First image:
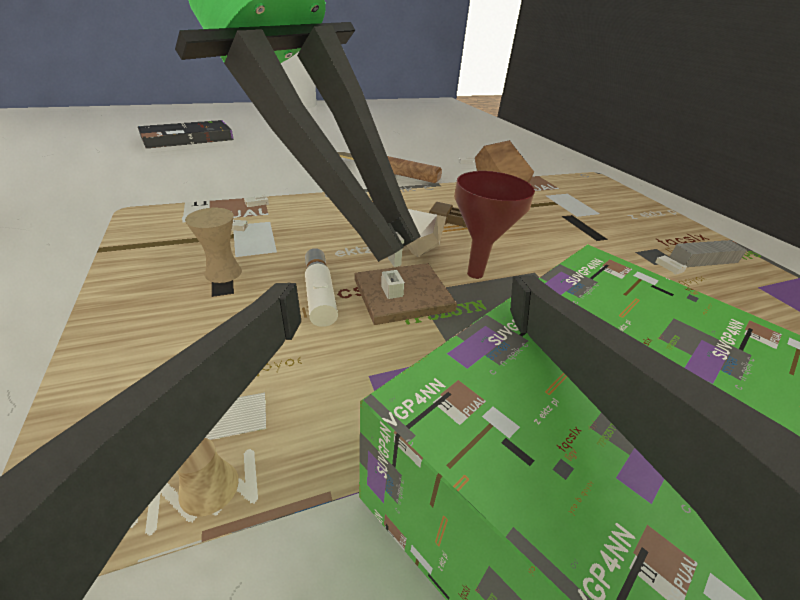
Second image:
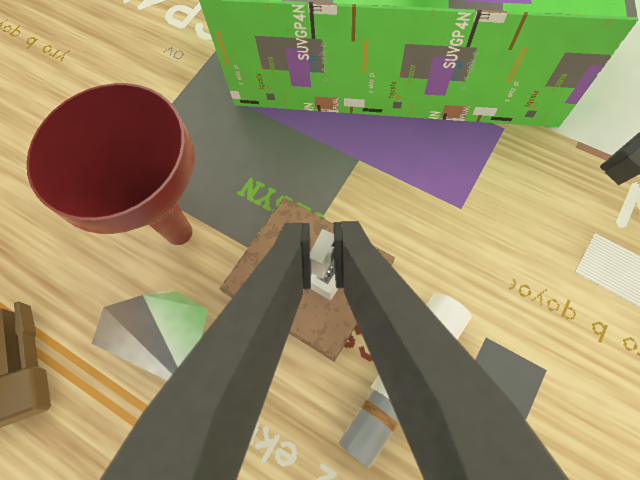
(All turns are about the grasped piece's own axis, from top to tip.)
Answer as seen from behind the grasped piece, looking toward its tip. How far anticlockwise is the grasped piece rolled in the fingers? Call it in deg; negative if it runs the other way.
-28
